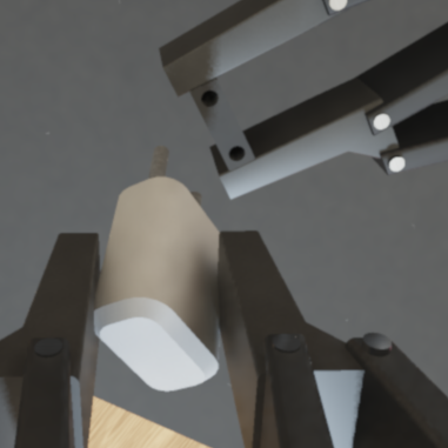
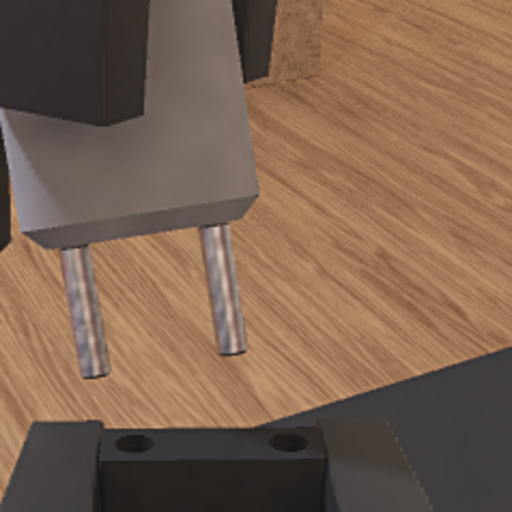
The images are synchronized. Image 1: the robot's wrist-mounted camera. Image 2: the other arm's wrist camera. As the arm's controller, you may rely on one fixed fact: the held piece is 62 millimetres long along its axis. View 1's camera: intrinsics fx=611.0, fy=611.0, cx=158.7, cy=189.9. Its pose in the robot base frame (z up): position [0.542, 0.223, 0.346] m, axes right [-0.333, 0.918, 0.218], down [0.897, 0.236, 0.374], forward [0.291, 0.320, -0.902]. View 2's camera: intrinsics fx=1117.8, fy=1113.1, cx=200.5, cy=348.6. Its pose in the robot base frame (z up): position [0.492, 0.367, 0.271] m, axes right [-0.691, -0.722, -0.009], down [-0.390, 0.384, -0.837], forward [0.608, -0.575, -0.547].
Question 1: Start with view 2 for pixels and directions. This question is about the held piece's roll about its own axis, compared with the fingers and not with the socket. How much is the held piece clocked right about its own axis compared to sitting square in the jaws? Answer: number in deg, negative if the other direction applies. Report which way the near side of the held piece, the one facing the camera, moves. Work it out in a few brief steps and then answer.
Across its tip, its midline runs from x=81, y=379 to x=248, y=351
Square in the fingers, that would run from x=94, y=370 to x=240, y=359
So it's rolled about 32° right
Final answer: 32

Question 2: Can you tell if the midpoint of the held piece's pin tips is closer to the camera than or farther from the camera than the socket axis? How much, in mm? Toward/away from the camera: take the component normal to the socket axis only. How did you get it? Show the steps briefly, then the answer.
View 2: tip at x=165, y=365, socket at x=211, y=443
View 1: tip at x=178, y=173, socket at x=223, y=126
Let g be the gap along the axis, d the offset away from view 2's camera, and s the offset to the right in view 2
s ≈ -6.0 mm
In view 2 it looks 10.6 mm out along the axis: 0.88 g + 0.47 d + 0.01 s = 10.6
In view 1 it looks -17.4 mm across the axis (right is positive): -1.0 d - 0.02 s = -17.4
Solving: g = 2.8 mm, d = 17.5 mm
Final answer: farther, 17.5 mm

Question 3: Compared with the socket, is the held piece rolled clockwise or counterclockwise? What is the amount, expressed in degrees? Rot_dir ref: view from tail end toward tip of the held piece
counterclockwise, 4°

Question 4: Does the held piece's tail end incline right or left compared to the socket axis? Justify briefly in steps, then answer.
Tip at x=165, y=365
30 mm back along its center line: x=129, y=146
If it were straight, that would be at x=162, y=149
The difference has a component of 35.2 px left
At about 7.72 px/mm, that's 35.2 / 7.72 = 4.6 mm
Its tail end leans asin(4.6 / 30) = 9° that way, so its tip points right
Final answer: left

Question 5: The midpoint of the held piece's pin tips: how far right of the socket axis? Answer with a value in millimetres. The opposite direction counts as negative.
-6.0

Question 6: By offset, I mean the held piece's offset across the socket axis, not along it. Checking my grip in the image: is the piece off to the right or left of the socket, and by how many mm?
Left, 6.0 mm

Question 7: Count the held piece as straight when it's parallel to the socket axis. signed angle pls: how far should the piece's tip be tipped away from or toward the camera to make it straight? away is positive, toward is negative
+16°
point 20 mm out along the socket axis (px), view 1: x=235, y=153
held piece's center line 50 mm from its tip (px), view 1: x=159, y=311
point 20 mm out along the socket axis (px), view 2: x=212, y=291
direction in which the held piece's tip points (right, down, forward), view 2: [0.15, 0.98, 0.14]
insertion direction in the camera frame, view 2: [0.00, 0.92, 0.40]
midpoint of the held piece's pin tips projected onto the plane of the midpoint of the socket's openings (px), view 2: x=165, y=383
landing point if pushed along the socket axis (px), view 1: x=177, y=170

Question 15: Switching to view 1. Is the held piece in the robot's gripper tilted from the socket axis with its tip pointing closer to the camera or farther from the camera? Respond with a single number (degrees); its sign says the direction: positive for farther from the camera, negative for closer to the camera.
-11

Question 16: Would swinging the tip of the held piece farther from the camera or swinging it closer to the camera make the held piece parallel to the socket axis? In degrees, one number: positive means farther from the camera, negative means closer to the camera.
11
